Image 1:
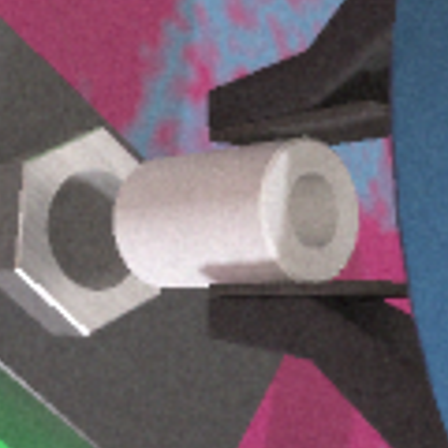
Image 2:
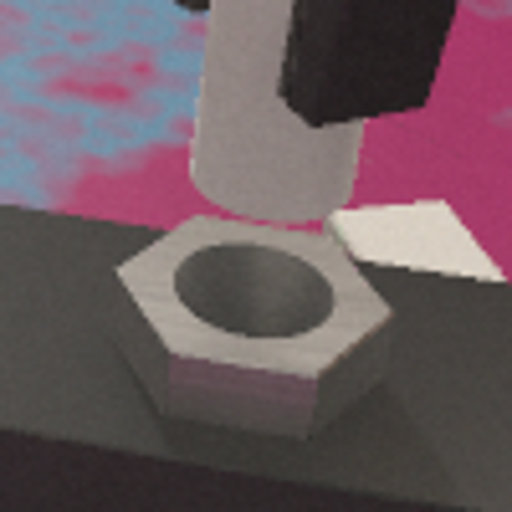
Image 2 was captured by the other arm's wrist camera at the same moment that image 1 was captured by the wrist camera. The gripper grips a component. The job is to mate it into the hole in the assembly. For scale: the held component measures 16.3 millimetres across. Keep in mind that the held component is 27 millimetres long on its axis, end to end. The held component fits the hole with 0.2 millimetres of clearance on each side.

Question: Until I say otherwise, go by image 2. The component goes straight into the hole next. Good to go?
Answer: Yes. It's lined up and straight, so slide it straight in.
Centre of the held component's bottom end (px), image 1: (163, 223)
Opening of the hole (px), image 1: (97, 229)
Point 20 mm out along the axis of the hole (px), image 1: (191, 220)
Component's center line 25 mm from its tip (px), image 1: (303, 211)
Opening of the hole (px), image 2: (253, 289)
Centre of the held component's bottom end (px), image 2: (270, 177)
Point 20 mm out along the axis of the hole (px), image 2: (278, 130)
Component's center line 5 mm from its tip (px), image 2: (276, 136)
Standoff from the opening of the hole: 14.4 mm
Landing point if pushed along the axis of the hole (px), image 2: (253, 289)
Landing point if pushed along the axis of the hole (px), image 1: (97, 229)
